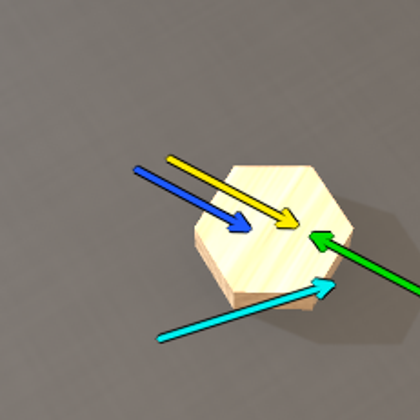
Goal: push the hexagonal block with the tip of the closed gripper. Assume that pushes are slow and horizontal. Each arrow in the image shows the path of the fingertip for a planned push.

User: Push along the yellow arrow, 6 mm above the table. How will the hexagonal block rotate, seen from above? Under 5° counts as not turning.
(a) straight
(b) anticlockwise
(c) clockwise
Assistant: c
